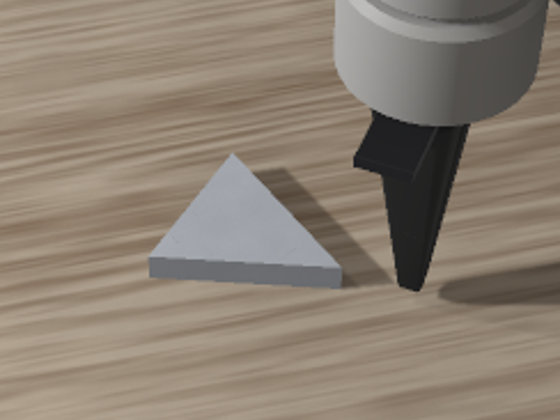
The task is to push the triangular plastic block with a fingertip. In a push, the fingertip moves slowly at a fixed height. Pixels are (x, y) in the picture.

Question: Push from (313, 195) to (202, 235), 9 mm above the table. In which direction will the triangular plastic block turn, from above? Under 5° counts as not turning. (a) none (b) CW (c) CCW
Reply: c
